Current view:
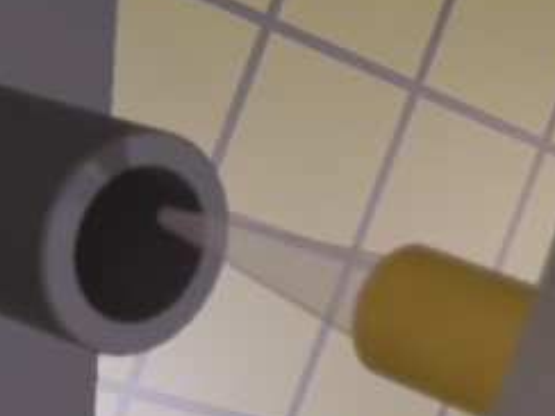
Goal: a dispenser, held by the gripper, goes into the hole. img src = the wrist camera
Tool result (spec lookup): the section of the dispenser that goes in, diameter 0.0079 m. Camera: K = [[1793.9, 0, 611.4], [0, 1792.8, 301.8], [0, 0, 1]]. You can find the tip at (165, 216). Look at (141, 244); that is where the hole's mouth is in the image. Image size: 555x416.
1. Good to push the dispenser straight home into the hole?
No. Tilt the dispenser's back end 3° toward the top of the picture, pivoting on its tip. Shift the dispenser 3.1 mm toward the bottom of the picture. Then slide it straight in.
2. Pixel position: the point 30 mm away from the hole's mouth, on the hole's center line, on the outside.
(376, 323)
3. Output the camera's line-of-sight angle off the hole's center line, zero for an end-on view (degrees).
41
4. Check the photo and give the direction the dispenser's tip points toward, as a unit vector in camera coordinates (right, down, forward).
[-0.77, -0.28, 0.57]
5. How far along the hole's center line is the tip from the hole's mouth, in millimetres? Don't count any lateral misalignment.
3.9 mm
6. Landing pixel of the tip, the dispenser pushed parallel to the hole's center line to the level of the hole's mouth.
(137, 207)
